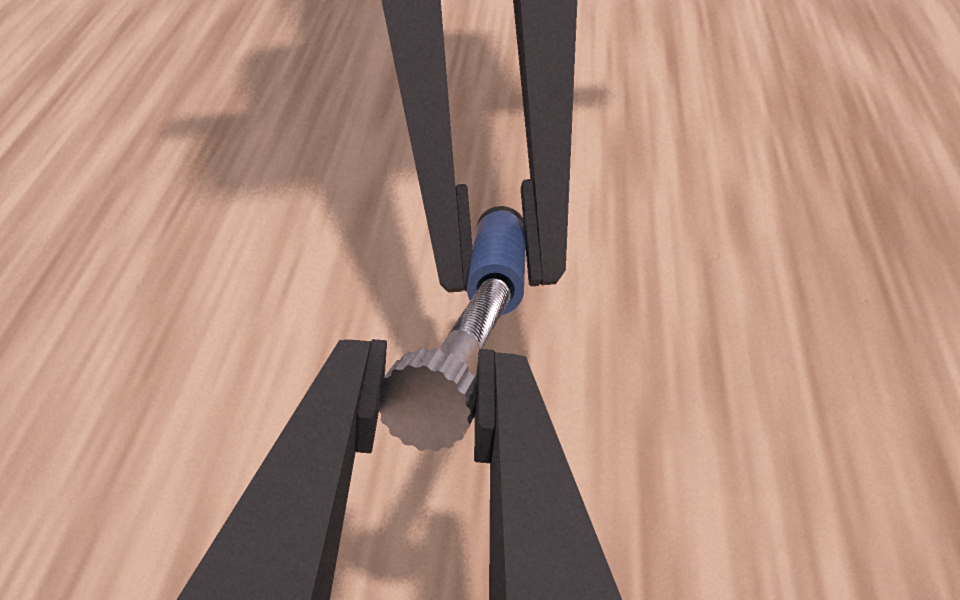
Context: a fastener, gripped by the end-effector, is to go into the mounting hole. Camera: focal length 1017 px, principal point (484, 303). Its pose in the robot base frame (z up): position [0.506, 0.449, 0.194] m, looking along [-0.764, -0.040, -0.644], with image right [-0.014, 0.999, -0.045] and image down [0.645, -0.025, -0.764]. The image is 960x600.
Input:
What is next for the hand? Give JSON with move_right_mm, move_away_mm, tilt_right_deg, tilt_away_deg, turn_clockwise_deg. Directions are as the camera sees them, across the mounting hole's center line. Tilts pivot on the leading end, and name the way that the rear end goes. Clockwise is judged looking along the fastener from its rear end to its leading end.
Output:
{"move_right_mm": 0.0, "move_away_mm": 2.3, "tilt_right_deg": 12, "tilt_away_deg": 1, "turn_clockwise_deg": 0}

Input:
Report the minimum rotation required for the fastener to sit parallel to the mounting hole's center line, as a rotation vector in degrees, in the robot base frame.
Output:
[-3, 2, 12]

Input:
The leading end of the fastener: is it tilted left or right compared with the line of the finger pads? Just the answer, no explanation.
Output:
Right

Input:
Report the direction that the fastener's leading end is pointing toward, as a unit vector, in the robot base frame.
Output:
[-0.94, 0.23, -0.26]

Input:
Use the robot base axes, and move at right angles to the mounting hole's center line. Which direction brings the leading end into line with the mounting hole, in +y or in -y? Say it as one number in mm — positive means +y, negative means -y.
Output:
-0.3

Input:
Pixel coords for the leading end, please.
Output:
(495, 293)

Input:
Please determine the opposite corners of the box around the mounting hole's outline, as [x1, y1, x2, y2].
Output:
[476, 272, 514, 307]

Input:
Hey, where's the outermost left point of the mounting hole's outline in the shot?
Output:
(476, 288)

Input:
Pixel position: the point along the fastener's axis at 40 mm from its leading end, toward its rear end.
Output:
(426, 402)

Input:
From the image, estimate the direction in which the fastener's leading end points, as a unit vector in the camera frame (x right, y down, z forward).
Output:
[0.26, -0.41, 0.87]

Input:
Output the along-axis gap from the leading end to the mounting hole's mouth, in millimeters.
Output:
5.9 mm

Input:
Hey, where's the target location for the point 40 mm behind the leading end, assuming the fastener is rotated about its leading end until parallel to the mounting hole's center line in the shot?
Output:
(482, 414)

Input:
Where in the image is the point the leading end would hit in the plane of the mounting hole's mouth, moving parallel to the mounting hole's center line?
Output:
(496, 279)

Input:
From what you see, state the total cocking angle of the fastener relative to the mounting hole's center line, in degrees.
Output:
12°
